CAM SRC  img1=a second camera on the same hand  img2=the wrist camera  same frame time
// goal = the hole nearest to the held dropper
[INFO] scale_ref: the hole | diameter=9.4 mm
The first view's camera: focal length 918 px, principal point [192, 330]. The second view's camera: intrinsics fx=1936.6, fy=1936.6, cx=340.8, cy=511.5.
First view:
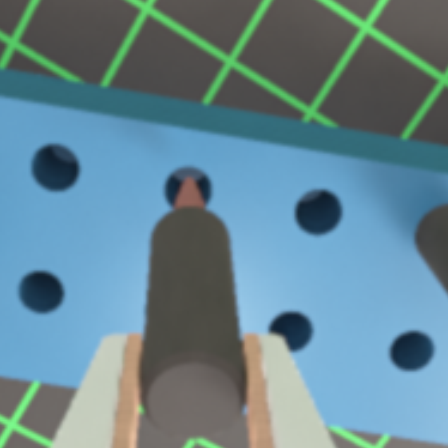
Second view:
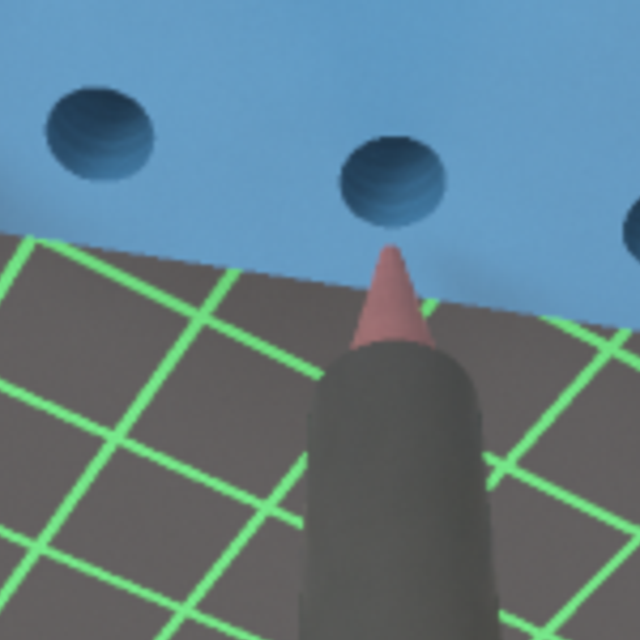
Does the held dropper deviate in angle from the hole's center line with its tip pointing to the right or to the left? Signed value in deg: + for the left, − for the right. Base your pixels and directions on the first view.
1
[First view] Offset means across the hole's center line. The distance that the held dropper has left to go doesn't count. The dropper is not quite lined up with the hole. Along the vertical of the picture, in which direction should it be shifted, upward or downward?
Downward
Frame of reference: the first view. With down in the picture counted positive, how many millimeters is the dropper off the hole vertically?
-3.3 mm
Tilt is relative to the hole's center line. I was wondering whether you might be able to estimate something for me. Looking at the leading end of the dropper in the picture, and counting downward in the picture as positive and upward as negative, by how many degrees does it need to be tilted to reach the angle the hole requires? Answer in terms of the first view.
+7°
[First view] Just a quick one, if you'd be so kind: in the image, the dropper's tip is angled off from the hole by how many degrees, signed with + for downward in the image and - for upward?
-7°
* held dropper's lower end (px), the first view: [189, 181]
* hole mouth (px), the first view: [188, 190]
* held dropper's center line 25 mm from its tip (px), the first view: [190, 239]
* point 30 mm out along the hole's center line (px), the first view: [187, 238]
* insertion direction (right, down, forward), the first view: [0.00, -0.40, 0.92]
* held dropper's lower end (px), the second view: [390, 253]
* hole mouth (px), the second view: [393, 182]
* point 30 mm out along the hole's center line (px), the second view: [400, 395]
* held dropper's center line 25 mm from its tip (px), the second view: [394, 404]
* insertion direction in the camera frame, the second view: [0.00, -0.67, 0.75]
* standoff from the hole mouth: 6.2 mm
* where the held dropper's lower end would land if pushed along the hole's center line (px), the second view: [389, 214]
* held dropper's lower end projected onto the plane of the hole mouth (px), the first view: [189, 173]
